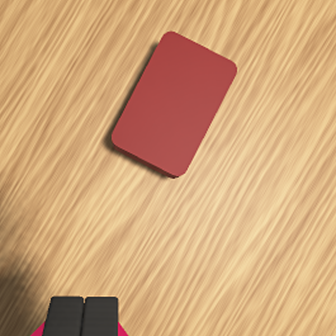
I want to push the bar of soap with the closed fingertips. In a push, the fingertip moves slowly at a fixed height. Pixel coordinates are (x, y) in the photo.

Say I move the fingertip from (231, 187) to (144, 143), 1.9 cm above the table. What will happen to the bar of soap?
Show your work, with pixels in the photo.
In the photo, it goes mostly left.
The center of mass is at (172, 107).
The push's line passes below the center of mass.
Pushing left, below the center of mass, turns it clockwise.
Answer: It slides, and turns clockwise by about 35° (seen from above).
